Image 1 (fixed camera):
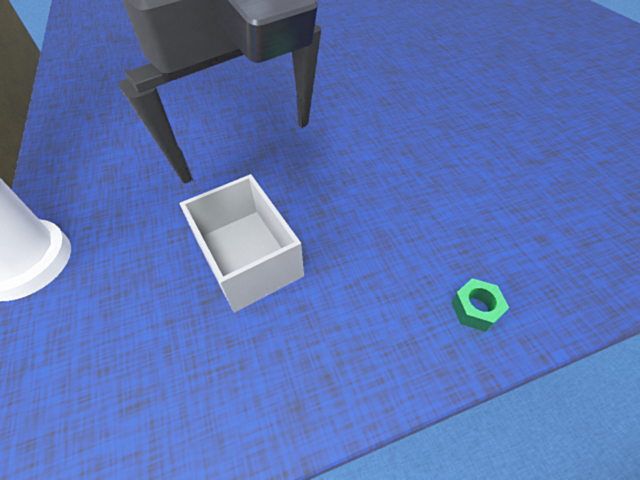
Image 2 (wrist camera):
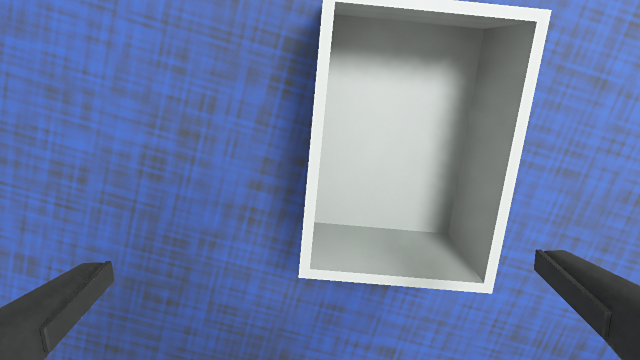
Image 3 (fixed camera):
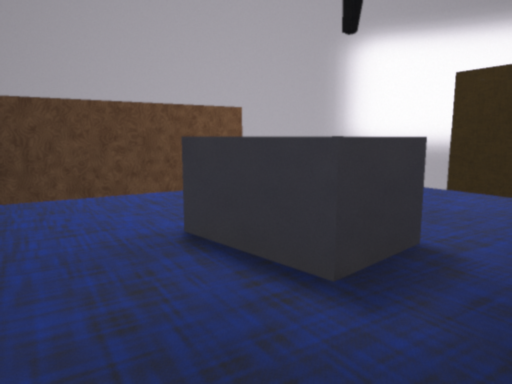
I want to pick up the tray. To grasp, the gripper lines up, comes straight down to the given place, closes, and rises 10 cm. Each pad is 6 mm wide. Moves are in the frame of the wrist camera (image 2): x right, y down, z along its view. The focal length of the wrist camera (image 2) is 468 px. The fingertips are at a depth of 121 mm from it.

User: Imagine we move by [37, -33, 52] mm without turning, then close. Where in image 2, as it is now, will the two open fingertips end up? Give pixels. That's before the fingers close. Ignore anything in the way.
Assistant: [275, 153] and [569, 145]

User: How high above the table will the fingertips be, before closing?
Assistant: 50 mm

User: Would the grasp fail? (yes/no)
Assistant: no

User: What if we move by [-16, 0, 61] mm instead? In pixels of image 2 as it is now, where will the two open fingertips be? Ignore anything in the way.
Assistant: [142, 240] and [422, 232]

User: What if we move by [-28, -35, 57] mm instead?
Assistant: [104, 150] and [391, 142]
